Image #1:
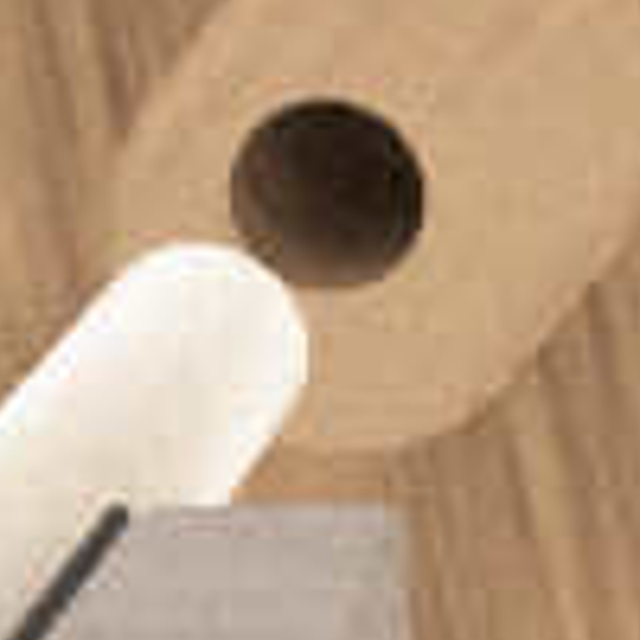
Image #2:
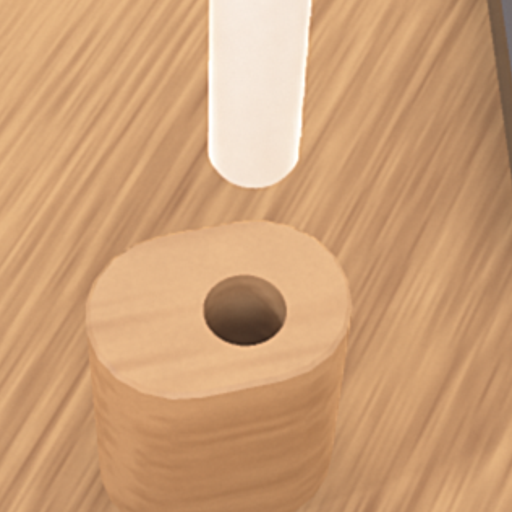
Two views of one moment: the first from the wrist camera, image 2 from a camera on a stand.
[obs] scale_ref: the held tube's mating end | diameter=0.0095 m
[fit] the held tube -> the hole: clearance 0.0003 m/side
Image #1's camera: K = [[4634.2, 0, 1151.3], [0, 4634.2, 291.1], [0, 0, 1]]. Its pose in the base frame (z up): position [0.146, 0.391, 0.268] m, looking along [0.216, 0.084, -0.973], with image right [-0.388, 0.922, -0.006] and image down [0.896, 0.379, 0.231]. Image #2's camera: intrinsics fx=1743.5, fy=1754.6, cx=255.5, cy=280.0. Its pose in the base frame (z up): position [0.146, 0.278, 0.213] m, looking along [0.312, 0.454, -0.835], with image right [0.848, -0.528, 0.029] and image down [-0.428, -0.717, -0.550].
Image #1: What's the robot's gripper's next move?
It's lined up and straight, so push it straight in.
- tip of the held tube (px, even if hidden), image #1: (205, 342)
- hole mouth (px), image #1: (327, 196)
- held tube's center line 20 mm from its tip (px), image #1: (106, 467)
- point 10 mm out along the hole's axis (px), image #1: (290, 239)
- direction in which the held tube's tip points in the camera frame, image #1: [0.00, -0.24, 0.97]
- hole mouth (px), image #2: (244, 310)
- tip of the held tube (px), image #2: (253, 155)
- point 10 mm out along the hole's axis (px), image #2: (247, 263)
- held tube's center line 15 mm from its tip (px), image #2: (257, 59)
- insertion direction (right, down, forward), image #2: [-0.03, 0.55, 0.83]
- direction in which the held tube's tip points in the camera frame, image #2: [-0.03, 0.56, 0.83]
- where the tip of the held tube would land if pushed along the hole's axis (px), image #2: (246, 309)
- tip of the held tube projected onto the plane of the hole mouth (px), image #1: (325, 199)
